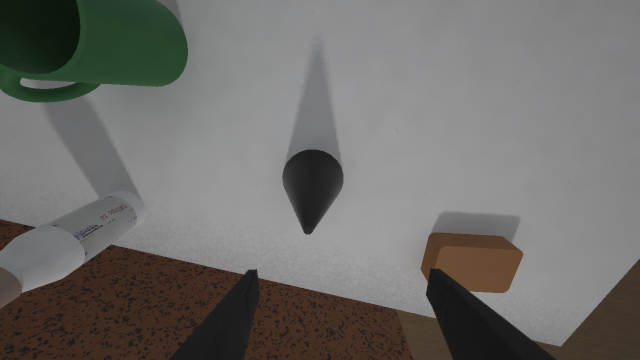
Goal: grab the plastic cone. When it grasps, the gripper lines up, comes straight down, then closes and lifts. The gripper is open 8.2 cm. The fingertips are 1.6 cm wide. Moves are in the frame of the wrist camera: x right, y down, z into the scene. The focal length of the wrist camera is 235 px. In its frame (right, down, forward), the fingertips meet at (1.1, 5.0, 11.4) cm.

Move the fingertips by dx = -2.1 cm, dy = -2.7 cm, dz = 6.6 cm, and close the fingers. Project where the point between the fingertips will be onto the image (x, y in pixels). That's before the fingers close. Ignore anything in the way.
(307, 209)

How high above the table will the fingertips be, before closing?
7.9 cm

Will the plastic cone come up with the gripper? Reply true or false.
true

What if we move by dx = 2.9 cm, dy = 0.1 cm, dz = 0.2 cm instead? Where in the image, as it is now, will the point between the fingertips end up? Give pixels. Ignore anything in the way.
(402, 281)

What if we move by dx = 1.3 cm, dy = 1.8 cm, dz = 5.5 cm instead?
(353, 274)

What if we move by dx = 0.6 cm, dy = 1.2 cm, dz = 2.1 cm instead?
(350, 286)

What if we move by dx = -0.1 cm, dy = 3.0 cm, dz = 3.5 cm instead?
(336, 306)
